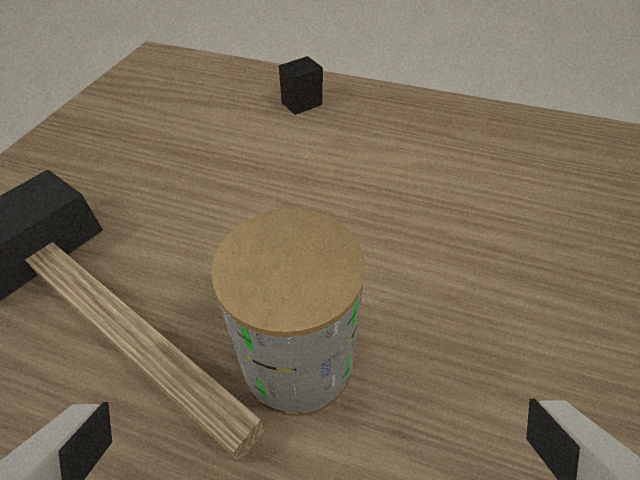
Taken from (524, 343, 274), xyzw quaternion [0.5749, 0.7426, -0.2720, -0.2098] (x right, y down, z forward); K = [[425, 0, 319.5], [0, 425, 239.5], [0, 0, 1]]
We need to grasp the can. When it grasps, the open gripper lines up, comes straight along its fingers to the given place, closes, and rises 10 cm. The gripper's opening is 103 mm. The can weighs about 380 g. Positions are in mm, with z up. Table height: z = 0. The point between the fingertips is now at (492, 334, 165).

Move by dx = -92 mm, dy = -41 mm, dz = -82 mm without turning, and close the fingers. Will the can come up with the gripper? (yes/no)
yes

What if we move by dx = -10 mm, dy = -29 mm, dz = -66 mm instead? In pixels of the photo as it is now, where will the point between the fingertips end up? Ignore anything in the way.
(254, 430)

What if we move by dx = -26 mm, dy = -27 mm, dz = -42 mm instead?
(266, 366)

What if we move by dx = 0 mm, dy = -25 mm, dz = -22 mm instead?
(236, 421)

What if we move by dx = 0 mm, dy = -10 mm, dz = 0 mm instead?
(282, 410)

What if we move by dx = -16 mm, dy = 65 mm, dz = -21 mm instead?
(556, 447)

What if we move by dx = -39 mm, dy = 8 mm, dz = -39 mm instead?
(365, 354)
